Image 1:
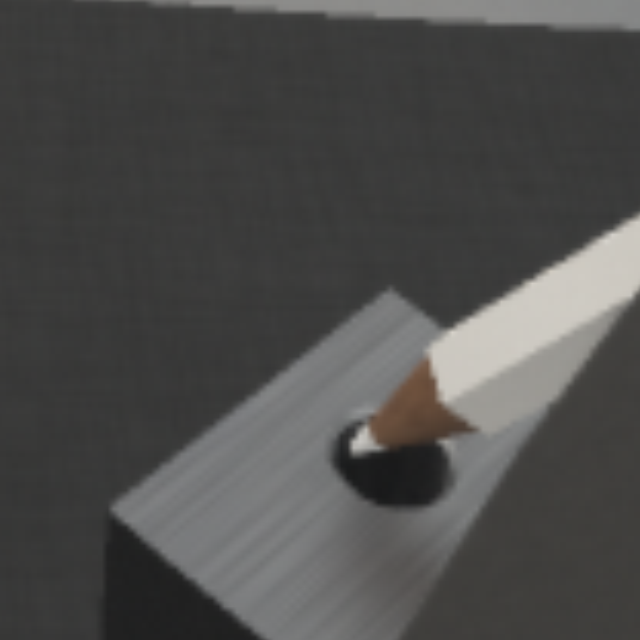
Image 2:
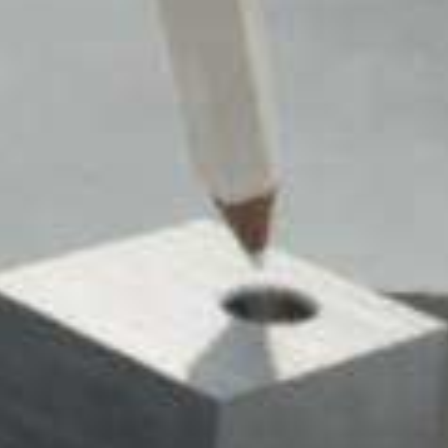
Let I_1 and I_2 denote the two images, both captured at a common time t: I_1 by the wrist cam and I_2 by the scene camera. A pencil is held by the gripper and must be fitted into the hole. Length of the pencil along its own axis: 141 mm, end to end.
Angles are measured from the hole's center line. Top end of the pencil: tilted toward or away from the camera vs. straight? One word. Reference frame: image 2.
toward
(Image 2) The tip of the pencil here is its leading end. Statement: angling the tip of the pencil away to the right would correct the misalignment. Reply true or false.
false
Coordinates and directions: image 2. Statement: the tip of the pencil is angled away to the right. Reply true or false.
true
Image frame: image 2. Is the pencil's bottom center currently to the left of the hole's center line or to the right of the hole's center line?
left
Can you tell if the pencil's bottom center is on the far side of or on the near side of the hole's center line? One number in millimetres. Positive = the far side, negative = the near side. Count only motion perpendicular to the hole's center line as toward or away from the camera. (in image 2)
3.6
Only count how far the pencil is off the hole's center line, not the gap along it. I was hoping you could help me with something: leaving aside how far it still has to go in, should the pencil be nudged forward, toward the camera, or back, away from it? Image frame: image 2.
forward
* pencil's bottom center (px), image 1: (353, 448)
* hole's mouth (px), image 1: (393, 456)
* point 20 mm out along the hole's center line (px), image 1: (431, 291)
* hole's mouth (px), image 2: (268, 304)
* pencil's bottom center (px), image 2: (258, 267)
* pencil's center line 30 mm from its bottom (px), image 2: (219, 57)
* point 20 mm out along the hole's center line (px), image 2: (286, 110)
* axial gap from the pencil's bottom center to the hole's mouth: 2.4 mm
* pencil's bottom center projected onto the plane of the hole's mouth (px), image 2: (256, 289)
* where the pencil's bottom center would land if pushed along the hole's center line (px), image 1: (350, 466)
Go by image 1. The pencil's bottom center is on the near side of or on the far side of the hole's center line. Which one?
near side
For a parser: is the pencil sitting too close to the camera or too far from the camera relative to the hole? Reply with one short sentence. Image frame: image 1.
It is too close to the camera.
